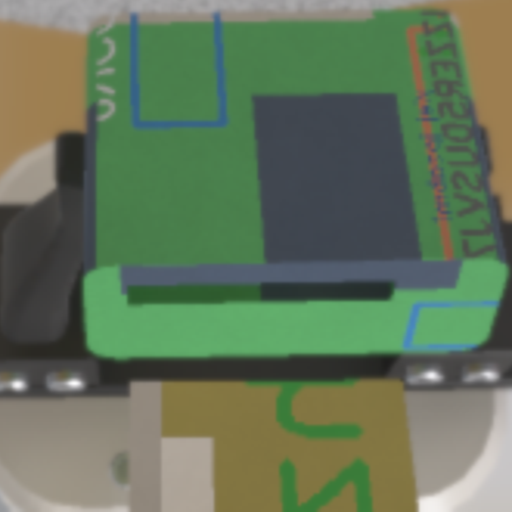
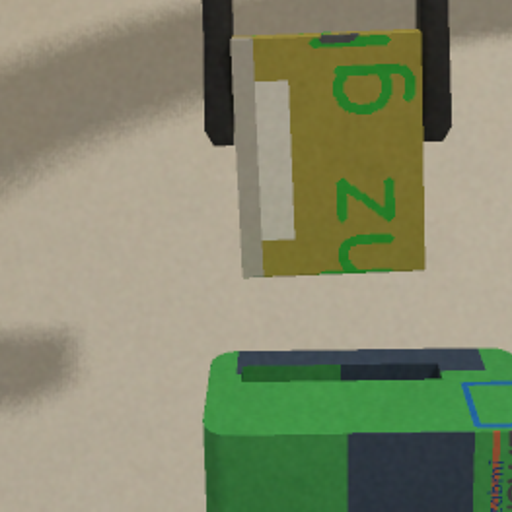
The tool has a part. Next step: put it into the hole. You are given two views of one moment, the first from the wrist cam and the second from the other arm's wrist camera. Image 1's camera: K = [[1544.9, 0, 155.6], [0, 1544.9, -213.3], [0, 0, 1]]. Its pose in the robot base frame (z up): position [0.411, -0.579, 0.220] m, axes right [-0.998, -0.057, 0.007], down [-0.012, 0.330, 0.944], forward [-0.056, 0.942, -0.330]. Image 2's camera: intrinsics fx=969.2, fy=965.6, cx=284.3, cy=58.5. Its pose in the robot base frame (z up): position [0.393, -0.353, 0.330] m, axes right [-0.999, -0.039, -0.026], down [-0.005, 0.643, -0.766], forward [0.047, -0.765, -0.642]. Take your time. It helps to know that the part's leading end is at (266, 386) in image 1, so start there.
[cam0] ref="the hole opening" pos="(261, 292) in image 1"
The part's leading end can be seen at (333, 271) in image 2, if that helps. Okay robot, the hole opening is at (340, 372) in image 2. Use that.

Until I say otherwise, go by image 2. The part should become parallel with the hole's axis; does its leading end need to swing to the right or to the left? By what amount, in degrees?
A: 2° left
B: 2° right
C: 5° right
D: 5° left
A

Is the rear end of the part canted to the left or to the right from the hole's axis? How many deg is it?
Left, 2°

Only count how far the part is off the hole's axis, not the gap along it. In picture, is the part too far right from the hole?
No

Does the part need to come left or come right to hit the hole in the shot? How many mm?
Right, 1 mm

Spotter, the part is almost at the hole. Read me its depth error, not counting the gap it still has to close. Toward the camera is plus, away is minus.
-5 mm

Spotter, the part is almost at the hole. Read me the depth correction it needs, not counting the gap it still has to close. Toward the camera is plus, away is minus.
+5 mm

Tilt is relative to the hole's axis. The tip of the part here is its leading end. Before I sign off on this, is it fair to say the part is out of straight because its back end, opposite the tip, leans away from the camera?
Yes

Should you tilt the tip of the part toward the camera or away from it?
away

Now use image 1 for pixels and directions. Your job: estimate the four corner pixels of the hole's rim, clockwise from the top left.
(127, 285), (396, 280), (392, 300), (127, 305)

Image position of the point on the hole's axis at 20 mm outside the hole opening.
(277, 506)

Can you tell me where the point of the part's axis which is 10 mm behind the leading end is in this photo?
(272, 498)

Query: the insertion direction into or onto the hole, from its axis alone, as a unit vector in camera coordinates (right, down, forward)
[-0.02, -0.70, 0.72]

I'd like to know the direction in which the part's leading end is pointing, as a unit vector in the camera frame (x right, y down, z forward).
[0.00, -0.65, 0.76]

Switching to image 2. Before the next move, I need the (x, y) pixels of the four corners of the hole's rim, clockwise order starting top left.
(242, 366), (438, 363), (442, 379), (241, 382)

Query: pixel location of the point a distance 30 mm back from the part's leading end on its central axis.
(325, 48)

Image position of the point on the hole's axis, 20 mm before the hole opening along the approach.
(340, 229)

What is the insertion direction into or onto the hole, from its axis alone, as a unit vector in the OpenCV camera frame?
[0.02, 0.97, 0.23]

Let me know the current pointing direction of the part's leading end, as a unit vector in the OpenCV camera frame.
[0.04, 0.98, 0.17]

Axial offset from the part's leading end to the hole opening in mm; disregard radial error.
12 mm

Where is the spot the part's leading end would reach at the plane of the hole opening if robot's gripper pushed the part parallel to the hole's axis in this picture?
(333, 351)

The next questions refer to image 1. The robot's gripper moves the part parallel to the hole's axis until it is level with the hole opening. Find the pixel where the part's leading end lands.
(257, 265)
